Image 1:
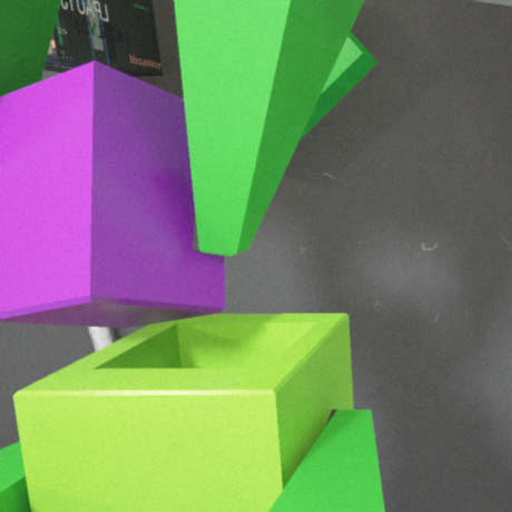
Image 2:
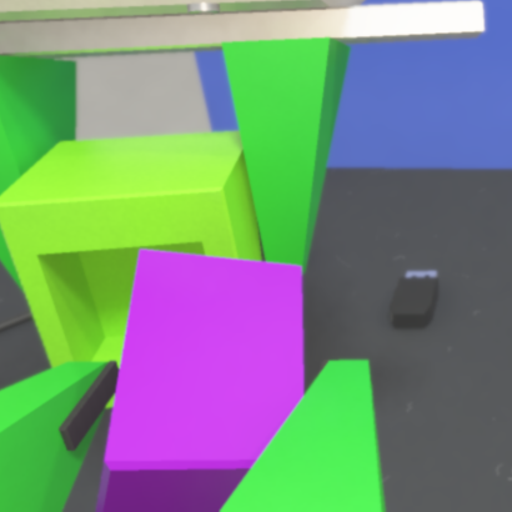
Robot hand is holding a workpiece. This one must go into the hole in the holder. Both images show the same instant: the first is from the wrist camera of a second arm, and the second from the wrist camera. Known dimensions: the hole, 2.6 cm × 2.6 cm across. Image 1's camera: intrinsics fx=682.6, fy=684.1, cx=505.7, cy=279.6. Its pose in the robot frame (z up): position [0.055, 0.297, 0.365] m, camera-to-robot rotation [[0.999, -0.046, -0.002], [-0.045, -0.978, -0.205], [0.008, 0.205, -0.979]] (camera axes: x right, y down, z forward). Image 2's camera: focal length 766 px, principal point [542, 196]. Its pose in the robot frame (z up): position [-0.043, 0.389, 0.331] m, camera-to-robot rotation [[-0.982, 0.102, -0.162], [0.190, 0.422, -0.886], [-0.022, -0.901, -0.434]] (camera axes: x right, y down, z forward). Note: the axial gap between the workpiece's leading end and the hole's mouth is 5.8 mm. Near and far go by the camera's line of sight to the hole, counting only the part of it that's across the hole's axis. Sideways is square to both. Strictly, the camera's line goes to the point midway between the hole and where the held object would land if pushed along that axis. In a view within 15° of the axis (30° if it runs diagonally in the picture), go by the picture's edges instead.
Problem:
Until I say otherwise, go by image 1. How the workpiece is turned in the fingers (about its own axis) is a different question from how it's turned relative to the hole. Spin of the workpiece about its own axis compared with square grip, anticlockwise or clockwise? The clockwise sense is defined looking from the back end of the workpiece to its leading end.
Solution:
clockwise

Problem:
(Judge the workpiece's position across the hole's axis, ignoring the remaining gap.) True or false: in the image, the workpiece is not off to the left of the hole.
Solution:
False

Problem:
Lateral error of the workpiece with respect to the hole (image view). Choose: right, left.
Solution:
Left

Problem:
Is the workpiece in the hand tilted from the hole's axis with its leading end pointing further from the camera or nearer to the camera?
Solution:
nearer

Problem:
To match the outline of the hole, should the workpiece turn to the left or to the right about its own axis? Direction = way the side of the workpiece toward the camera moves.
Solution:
right

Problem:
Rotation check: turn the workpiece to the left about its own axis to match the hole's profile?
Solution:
no

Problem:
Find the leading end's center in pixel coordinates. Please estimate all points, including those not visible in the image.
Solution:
[110, 317]

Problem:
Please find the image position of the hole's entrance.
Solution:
[217, 343]

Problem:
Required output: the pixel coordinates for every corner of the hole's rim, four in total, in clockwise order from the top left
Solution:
[92, 368], [176, 323], [317, 322], [268, 368]

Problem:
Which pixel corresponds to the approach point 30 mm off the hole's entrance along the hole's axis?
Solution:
[200, 159]

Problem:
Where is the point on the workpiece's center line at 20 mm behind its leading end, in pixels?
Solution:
[111, 194]

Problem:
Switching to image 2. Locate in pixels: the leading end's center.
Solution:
[211, 299]

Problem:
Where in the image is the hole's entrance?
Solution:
[139, 312]

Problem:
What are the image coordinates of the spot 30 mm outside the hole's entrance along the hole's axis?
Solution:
[70, 435]

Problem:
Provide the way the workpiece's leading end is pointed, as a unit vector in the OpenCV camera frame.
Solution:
[-0.22, -0.71, 0.66]

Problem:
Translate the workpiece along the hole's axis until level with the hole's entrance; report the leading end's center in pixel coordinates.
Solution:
[219, 281]

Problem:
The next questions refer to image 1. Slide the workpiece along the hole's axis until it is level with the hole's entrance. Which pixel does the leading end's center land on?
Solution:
[114, 352]
